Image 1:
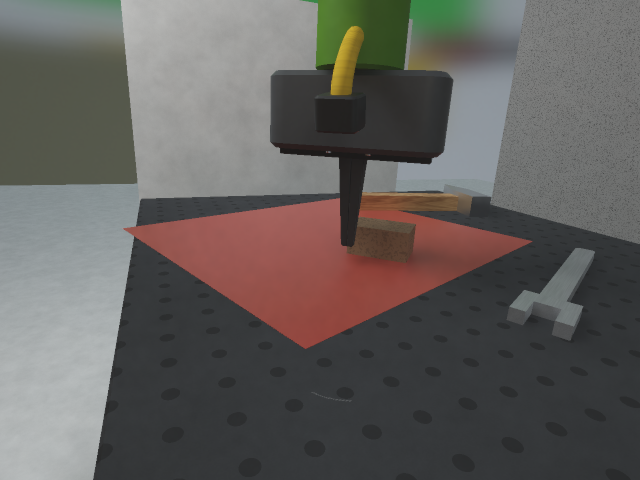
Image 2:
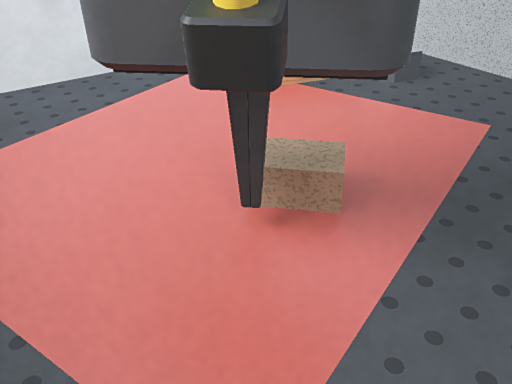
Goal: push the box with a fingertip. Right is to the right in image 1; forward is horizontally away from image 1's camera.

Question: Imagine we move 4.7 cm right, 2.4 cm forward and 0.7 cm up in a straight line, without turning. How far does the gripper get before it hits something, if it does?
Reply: About 2.5 cm
